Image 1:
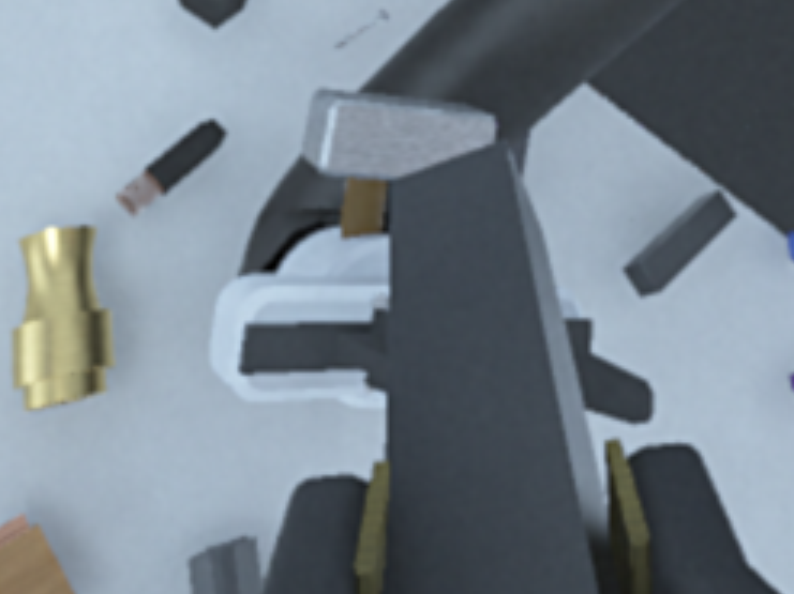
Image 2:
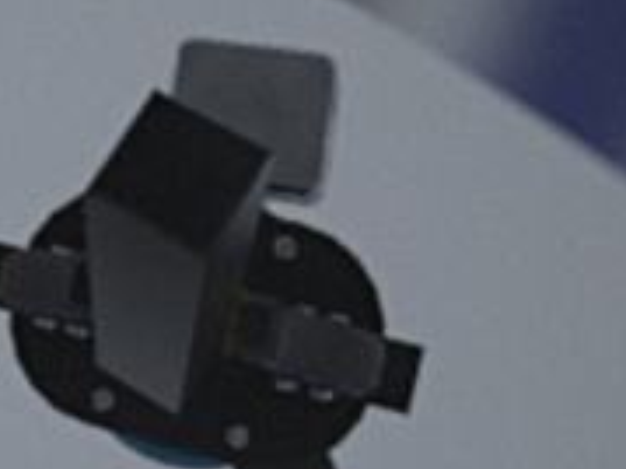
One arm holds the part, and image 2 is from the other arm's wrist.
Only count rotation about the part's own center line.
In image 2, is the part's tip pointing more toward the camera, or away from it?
toward
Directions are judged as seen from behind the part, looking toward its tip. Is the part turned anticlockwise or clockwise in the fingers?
anticlockwise
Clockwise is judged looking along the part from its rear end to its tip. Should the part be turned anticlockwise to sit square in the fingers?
no
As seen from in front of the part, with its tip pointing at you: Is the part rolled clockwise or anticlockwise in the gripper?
clockwise
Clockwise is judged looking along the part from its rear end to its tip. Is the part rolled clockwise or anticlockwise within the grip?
anticlockwise
